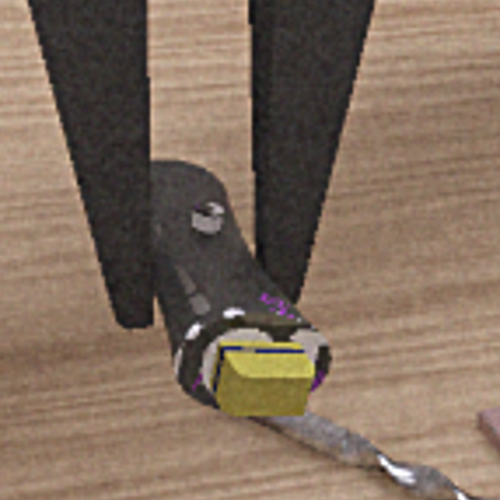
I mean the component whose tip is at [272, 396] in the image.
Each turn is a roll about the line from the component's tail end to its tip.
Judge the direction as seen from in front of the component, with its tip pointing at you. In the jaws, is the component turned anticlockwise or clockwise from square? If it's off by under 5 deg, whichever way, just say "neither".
Clockwise
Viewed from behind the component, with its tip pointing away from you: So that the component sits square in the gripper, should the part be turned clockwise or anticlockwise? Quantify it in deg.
11.3 deg clockwise
